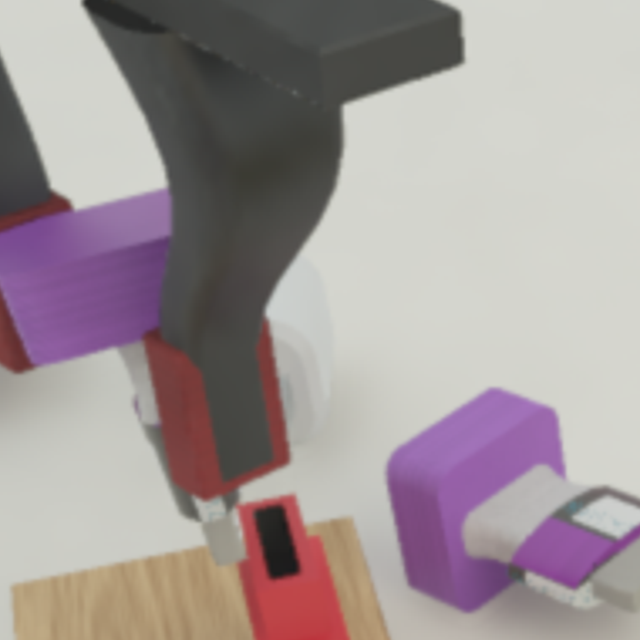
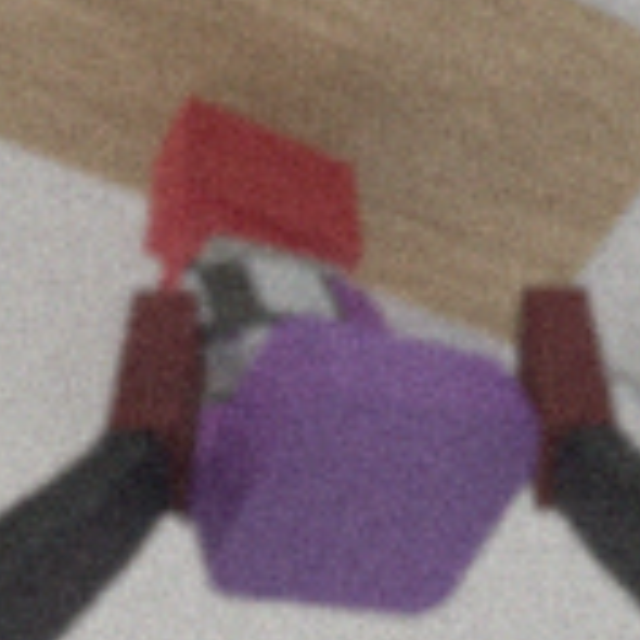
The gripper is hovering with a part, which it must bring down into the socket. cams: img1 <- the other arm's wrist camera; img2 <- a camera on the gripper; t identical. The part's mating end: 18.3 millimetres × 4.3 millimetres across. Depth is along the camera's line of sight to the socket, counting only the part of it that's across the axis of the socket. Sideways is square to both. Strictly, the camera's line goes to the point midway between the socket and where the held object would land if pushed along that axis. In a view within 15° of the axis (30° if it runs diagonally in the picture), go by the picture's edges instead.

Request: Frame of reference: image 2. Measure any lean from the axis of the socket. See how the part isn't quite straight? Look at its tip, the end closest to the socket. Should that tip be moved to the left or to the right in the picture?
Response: Right

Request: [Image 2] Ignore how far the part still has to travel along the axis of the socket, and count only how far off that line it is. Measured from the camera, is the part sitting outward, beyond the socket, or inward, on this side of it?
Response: Inward

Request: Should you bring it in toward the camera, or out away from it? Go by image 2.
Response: Out away from it

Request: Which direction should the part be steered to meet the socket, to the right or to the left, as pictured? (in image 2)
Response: It should be steered to the left.

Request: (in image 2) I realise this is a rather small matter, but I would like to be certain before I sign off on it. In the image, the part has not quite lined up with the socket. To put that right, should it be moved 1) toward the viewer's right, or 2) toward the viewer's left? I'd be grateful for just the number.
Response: 2

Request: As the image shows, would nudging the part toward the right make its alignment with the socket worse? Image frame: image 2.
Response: Yes

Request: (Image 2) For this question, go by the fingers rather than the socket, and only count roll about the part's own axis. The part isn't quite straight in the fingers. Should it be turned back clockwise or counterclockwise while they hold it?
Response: It should be turned back counterclockwise, 27 degrees.

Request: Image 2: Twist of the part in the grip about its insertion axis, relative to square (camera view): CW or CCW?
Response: CW

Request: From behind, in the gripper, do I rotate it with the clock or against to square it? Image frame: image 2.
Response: against
